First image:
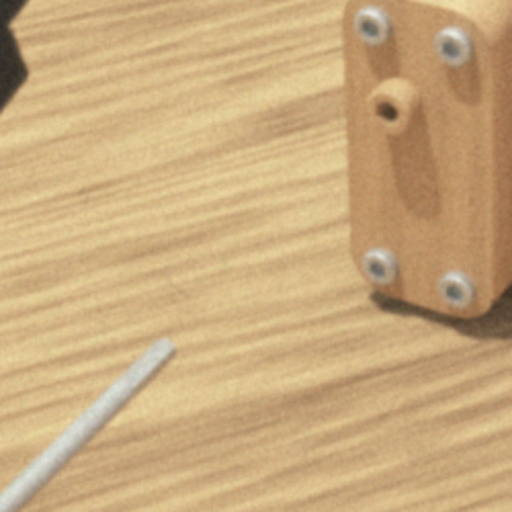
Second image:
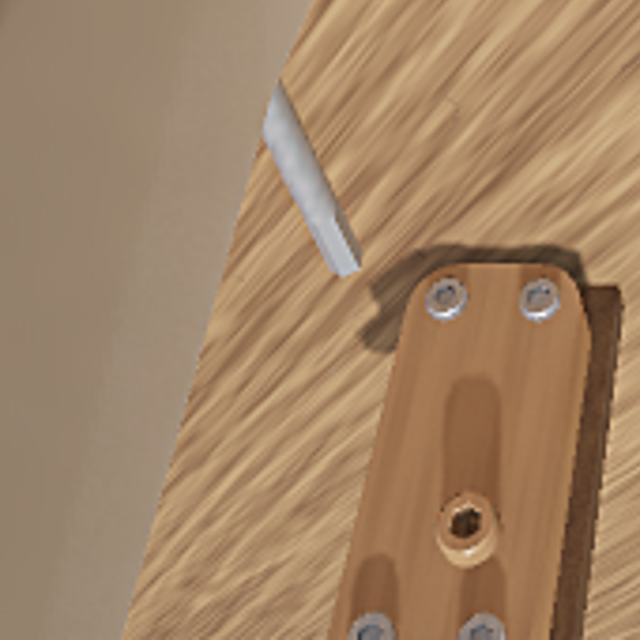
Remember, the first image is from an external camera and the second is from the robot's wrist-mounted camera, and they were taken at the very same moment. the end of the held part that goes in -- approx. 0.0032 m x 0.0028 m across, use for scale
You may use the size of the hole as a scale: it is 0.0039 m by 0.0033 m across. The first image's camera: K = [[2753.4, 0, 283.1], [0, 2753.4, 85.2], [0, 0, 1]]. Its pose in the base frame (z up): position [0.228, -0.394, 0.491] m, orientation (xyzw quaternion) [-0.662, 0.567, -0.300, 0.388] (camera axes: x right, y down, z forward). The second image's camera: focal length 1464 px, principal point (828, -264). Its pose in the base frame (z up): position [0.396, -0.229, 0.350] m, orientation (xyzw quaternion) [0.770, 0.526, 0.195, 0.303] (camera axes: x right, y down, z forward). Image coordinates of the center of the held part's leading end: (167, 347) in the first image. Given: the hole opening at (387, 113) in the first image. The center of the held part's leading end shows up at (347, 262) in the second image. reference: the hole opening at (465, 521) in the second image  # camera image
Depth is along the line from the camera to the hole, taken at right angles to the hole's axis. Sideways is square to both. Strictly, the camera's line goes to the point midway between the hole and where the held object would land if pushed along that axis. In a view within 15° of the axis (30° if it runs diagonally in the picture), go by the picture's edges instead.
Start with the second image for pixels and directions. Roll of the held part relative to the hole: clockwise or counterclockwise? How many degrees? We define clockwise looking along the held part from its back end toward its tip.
Can't tell exactly from this view: somewhere between 4° clockwise and 24° counterclockwise. A closer look or another angle would help.
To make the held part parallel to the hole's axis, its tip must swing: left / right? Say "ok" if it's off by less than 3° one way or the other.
ok
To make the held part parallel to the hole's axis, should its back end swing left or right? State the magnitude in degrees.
0°
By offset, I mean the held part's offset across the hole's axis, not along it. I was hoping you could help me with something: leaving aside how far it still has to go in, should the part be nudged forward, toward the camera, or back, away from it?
forward
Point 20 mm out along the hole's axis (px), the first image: (316, 183)
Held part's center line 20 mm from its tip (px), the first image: (78, 435)
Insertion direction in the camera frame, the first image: [0.51, -0.46, 0.72]
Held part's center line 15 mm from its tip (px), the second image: (305, 177)
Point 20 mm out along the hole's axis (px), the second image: (431, 453)
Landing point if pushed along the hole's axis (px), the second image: (464, 502)
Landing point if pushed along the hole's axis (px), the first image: (390, 127)
